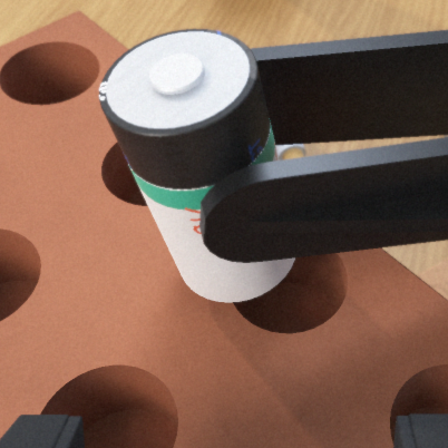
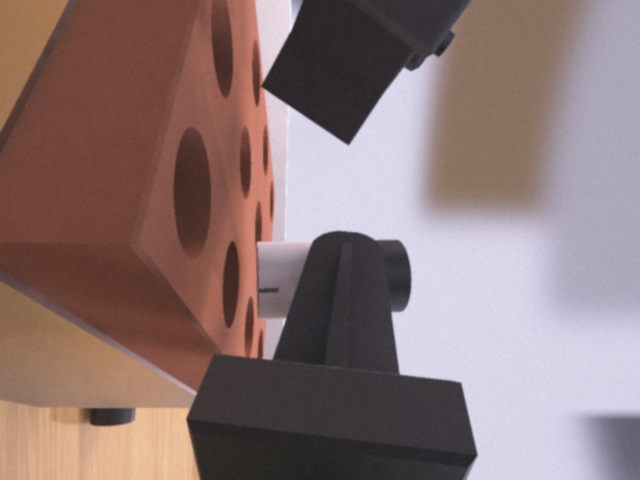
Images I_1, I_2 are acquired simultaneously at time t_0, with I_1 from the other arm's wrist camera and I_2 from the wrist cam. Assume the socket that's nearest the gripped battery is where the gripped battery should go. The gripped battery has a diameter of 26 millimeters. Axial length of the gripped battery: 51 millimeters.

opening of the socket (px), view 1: (288, 280)
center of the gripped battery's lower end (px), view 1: (238, 251)
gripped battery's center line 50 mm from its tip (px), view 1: (178, 76)
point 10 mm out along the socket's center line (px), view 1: (288, 254)
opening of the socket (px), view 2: (231, 284)
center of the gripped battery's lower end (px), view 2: (256, 280)
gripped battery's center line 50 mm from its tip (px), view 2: (398, 275)
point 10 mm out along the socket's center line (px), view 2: (264, 284)
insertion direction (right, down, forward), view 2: [-1.00, -0.02, -0.04]
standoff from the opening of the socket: 6.3 mm
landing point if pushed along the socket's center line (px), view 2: (238, 280)
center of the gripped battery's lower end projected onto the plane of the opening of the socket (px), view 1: (239, 267)
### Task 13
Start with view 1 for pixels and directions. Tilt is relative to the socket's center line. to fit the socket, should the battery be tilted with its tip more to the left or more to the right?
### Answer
left
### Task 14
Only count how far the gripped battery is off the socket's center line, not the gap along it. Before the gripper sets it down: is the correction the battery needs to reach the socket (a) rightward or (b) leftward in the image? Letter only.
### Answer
a
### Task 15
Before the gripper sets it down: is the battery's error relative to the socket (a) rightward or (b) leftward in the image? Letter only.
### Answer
b
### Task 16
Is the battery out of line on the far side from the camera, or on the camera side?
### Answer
On the far side from the camera, 4.1 mm.
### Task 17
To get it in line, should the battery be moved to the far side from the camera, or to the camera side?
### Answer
To the camera side, 4.1 mm.
